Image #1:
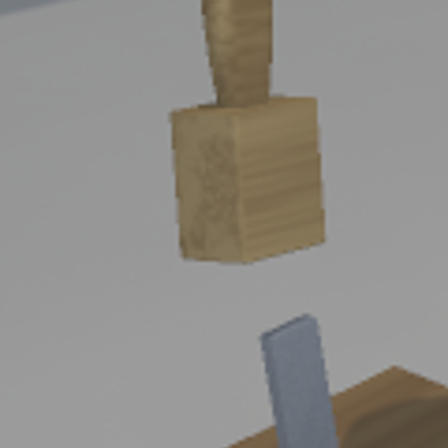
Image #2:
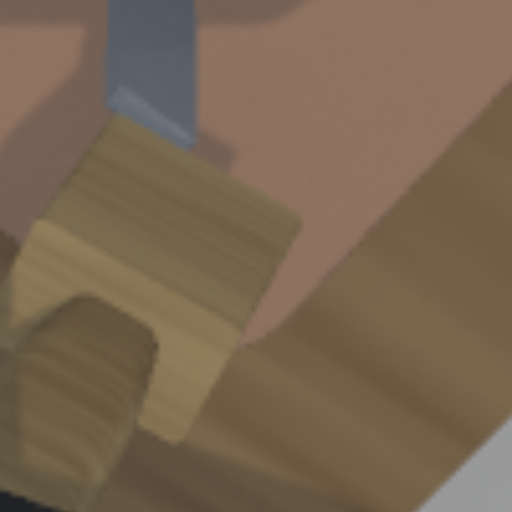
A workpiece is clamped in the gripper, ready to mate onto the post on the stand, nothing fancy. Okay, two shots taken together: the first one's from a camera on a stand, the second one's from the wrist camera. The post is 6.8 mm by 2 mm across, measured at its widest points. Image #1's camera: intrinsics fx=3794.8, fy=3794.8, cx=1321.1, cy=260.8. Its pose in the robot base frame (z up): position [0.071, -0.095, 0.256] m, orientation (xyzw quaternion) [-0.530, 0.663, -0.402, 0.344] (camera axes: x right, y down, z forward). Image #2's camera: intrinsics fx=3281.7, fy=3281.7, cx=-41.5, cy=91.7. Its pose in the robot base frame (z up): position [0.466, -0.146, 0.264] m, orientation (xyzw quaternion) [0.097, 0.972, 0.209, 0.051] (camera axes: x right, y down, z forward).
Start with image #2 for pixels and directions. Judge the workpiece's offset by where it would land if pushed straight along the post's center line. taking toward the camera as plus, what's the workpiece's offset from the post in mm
-1.8 mm
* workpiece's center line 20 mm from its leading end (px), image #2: [95, 353]
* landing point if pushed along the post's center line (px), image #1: [268, 333]
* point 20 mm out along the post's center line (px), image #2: [149, 258]
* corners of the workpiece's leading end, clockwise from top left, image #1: [178, 259], [262, 237], [328, 242], [245, 265]
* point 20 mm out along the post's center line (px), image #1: [261, 169]
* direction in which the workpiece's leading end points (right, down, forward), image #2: [0.32, -0.38, 0.87]
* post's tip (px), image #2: [150, 125]
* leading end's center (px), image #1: [254, 251]
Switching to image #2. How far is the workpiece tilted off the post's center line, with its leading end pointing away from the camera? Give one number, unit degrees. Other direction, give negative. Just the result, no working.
1
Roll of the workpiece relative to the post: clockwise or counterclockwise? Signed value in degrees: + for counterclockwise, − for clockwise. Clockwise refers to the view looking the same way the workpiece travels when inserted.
14
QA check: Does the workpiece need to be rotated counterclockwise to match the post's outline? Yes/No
No
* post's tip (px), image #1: [288, 324]
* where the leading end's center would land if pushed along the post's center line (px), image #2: [180, 149]
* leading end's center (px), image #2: [180, 218]
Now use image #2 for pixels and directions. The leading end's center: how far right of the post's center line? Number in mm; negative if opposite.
2.0
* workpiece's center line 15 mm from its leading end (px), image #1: [245, 122]
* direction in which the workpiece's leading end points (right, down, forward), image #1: [0.02, 0.98, 0.19]
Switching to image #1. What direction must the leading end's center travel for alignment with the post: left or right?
right
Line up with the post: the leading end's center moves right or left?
right
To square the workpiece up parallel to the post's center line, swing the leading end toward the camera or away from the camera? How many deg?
14° away
